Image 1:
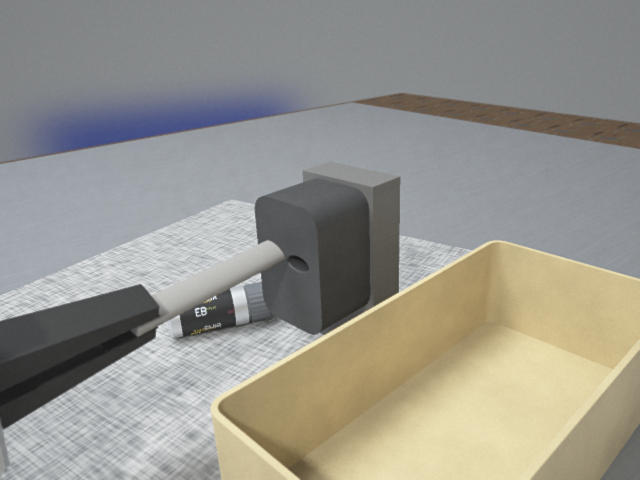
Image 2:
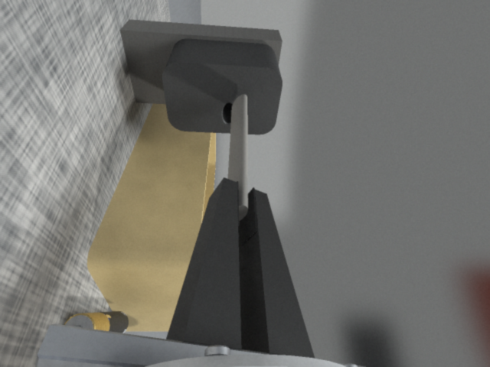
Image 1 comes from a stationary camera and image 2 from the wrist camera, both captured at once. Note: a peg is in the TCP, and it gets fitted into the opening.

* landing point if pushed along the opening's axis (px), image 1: x=283, y=247
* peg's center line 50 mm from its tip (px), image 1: x=192, y=291
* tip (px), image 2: x=239, y=104

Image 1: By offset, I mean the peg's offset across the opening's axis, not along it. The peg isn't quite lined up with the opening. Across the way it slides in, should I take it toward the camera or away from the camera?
toward
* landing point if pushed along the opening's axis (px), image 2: x=239, y=99
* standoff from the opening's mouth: 5 mm

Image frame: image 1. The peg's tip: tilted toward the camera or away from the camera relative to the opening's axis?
away

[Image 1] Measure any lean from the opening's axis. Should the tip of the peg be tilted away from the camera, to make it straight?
No
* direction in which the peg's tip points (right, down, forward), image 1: [0.66, -0.34, 0.67]

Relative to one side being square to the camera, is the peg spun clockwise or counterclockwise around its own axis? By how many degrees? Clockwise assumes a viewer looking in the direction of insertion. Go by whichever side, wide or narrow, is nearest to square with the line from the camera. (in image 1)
counterclockwise, 32°
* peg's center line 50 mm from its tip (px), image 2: x=237, y=162

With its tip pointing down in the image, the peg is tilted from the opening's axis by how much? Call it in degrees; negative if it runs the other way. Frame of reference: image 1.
-3

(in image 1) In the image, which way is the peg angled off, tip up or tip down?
Tip up
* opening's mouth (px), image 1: x=297, y=263
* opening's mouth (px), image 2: x=228, y=113

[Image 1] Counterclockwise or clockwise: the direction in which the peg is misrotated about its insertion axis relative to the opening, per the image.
clockwise

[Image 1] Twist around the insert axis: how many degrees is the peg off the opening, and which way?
26°, clockwise
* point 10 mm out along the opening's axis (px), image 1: x=282, y=270
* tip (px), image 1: x=275, y=250

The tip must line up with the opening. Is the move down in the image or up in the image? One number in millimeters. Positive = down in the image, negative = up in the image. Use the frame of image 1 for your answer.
11

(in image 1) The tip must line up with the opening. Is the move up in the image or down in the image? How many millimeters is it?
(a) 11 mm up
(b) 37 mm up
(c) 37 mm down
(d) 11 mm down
d
